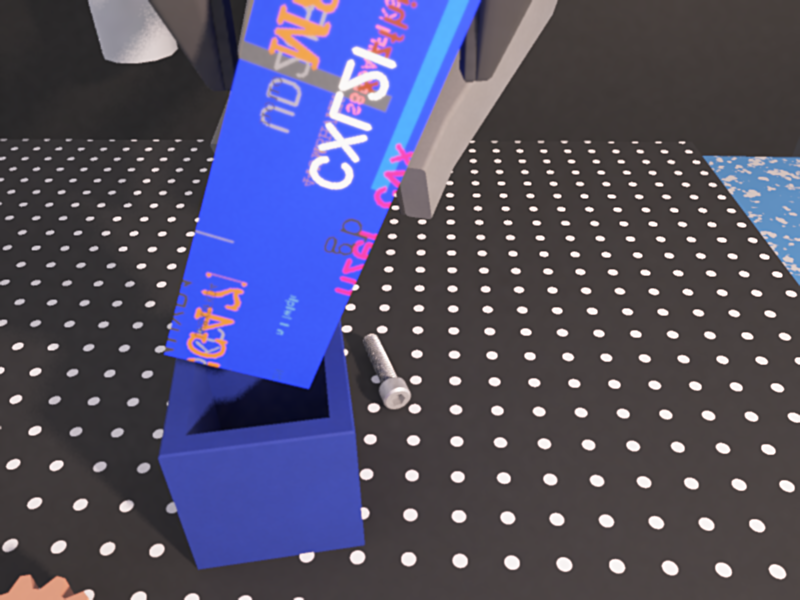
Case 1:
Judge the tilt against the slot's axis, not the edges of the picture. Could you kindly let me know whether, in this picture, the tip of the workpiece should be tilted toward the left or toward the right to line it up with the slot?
The tip should be tilted toward the right.
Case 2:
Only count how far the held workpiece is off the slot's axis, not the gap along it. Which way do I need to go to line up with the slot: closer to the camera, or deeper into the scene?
Closer to the camera.
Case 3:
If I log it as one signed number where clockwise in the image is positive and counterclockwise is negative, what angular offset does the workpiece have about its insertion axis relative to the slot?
5°
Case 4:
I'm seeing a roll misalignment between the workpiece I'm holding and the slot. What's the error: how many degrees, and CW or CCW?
5° CW
